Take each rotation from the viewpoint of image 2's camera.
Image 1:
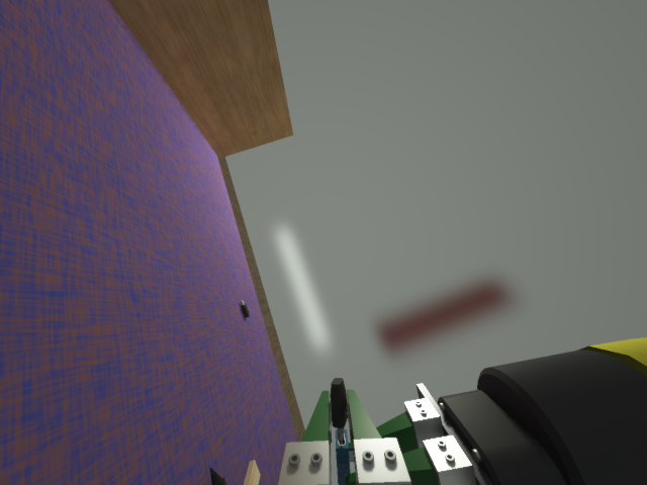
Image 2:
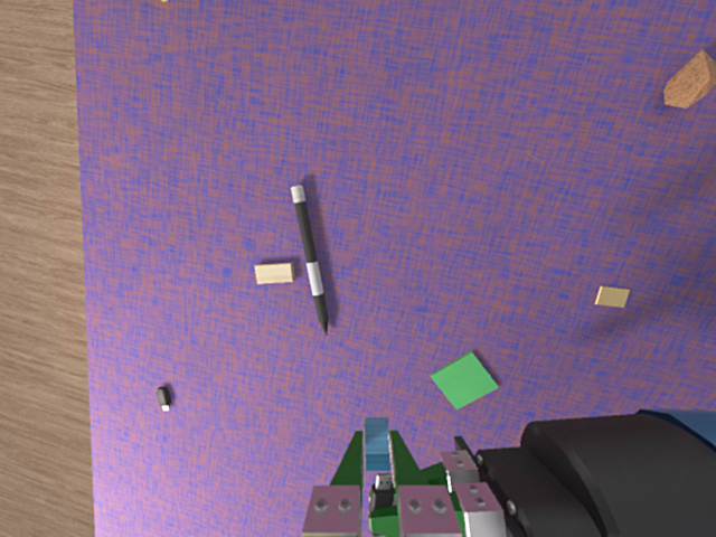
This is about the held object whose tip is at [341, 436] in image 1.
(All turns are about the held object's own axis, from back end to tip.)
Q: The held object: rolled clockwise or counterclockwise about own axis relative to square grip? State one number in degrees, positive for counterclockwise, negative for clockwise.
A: +15
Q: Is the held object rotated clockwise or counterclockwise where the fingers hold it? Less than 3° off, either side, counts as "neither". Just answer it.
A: counterclockwise
